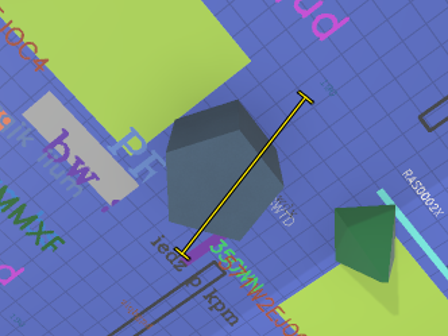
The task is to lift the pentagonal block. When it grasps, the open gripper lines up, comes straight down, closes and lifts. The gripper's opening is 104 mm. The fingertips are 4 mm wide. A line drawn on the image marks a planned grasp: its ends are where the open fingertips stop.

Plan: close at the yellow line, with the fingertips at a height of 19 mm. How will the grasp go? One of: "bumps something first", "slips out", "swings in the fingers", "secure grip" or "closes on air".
secure grip
